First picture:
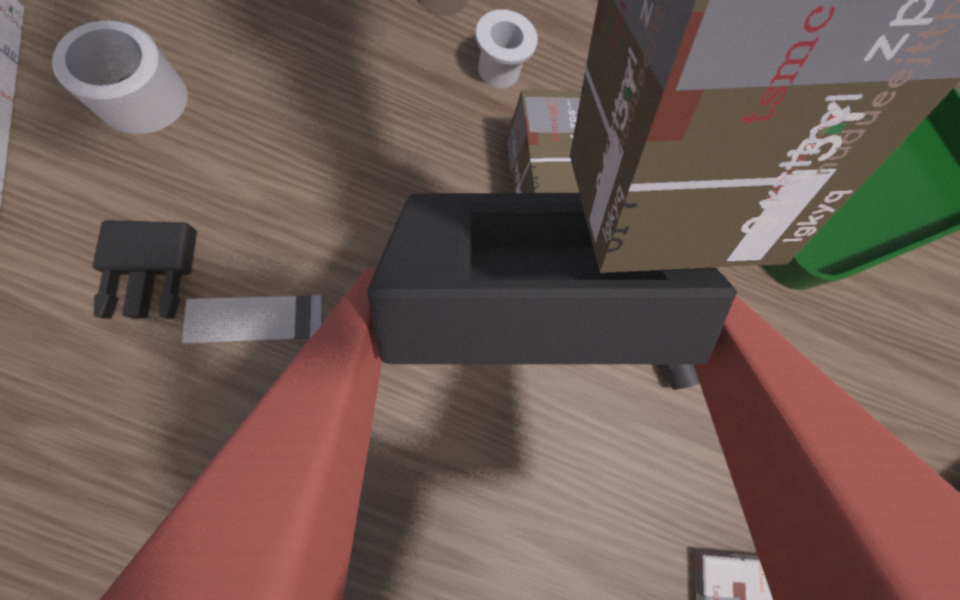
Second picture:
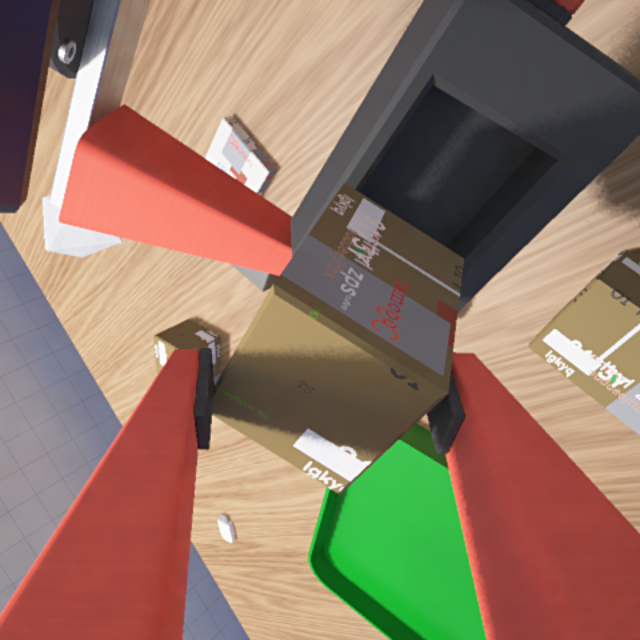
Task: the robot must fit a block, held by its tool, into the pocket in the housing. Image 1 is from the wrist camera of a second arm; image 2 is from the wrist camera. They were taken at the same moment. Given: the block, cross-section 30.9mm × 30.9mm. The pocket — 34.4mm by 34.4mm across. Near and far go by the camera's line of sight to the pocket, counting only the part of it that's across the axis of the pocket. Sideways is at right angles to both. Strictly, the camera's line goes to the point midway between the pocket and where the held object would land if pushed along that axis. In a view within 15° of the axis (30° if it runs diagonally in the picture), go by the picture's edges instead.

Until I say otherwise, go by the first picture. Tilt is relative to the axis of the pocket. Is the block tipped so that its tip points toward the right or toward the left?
Its tip points toward the left.

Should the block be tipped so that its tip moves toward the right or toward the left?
Its tip should move toward the right.

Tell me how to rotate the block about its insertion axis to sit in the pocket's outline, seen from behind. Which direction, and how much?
Clockwise, 2 degrees

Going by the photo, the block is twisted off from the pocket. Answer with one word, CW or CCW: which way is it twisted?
CCW

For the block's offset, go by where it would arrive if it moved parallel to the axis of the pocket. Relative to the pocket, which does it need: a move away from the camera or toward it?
away

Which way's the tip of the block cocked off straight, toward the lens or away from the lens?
Away

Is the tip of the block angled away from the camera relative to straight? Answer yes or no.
yes

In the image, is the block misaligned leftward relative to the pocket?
No

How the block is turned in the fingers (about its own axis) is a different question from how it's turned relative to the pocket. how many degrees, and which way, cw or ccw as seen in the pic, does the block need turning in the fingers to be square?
25° ccw
